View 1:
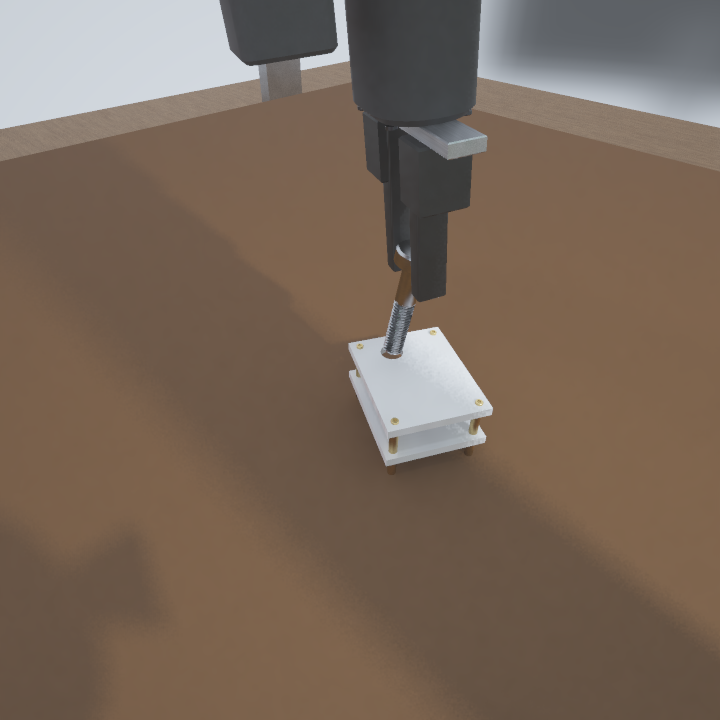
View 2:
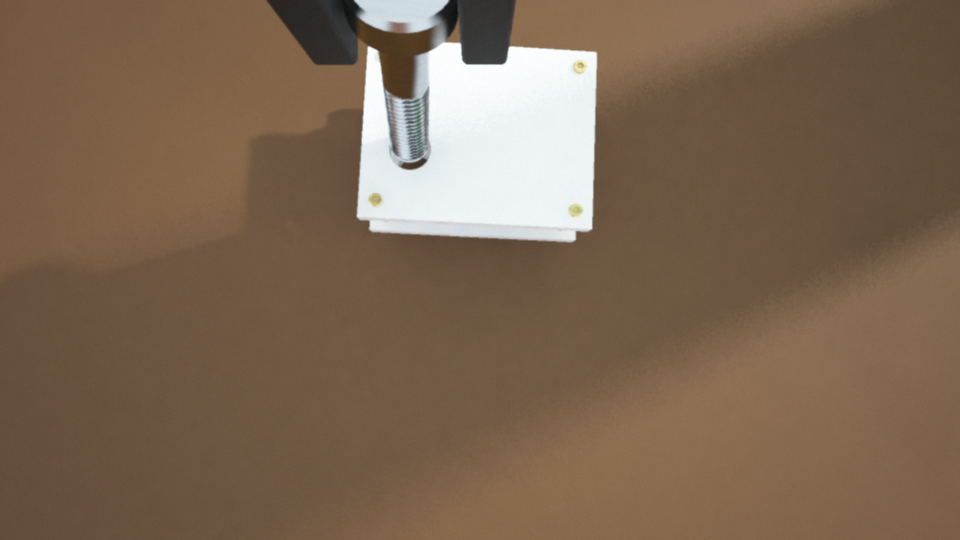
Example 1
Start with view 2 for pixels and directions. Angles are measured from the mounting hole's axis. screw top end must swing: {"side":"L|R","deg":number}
{"side":"L","deg":6}
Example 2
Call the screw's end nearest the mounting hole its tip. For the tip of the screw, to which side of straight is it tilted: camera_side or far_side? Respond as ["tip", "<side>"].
["tip", "camera_side"]
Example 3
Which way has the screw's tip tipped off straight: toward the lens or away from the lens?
Toward the lens, by 7°.
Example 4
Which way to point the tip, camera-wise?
Away from the camera.
